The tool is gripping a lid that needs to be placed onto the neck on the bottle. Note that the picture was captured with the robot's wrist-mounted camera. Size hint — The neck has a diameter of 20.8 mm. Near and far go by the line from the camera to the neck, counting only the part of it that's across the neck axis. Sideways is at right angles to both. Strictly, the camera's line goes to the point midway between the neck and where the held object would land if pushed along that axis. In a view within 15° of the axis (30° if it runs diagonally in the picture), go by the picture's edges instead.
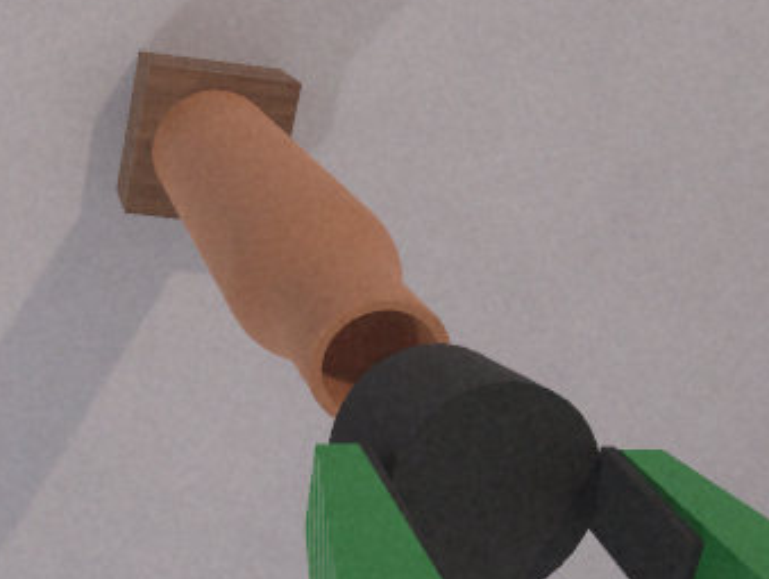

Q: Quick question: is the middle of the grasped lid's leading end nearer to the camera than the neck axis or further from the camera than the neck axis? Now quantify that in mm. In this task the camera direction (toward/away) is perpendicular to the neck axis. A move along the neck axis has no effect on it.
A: 2.0 mm further
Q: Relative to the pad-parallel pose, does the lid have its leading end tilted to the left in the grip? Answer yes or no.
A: yes
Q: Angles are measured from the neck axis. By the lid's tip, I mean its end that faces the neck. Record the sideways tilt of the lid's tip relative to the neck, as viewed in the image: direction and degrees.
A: Left, 11°
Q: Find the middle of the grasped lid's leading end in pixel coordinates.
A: (425, 443)
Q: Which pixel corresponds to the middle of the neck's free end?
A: (380, 365)
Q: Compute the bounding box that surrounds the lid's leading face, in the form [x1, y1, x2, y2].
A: [327, 342, 520, 539]
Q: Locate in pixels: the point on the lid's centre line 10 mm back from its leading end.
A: (468, 474)
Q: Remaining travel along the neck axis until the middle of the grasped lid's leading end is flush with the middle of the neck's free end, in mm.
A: 17.7 mm
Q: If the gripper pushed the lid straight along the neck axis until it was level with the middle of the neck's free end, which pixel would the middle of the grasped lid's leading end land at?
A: (378, 381)
